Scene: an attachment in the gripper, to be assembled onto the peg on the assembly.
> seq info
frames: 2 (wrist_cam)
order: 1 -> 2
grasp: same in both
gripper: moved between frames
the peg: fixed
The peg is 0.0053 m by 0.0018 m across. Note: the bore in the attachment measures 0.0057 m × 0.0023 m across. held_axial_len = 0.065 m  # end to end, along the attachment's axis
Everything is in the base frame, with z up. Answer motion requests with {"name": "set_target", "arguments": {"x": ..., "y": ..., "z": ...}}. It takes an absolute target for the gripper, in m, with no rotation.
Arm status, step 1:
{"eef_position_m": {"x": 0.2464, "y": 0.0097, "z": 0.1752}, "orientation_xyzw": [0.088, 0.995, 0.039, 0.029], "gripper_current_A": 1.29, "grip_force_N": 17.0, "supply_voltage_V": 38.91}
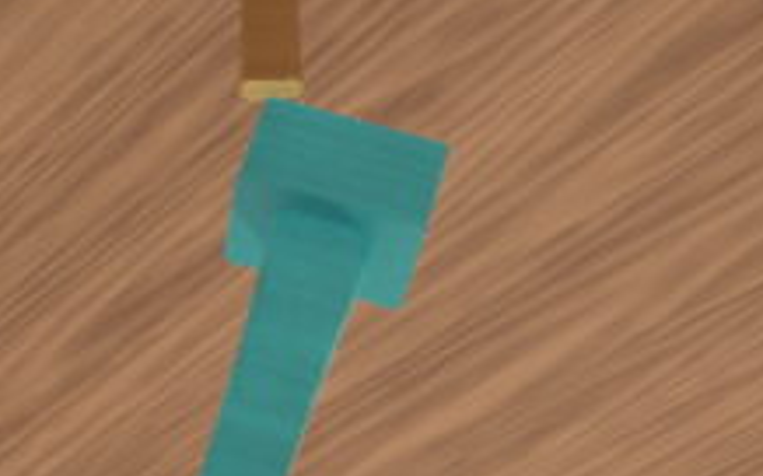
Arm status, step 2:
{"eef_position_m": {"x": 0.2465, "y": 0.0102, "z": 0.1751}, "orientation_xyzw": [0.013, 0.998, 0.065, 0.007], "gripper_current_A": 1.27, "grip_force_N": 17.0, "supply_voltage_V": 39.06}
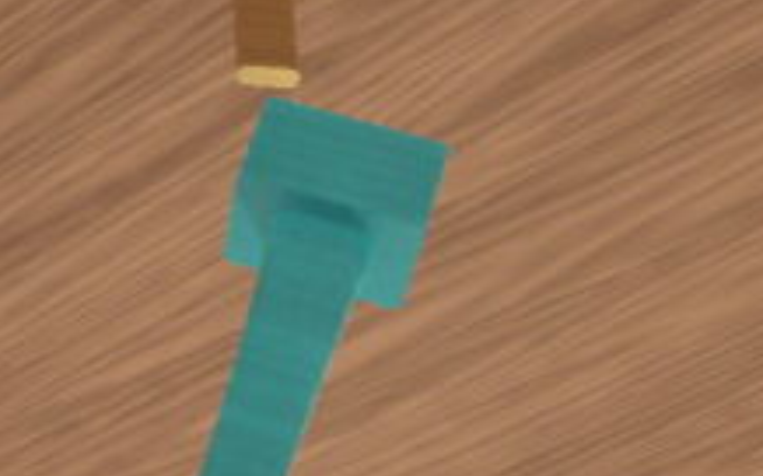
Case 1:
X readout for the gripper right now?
0.2465
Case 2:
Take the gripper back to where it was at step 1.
{"name": "set_target", "arguments": {"x": 0.2464, "y": 0.0097, "z": 0.1752}}
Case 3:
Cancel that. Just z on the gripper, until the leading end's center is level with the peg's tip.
{"name": "set_target", "arguments": {"x": 0.2465, "y": 0.0102, "z": 0.1647}}
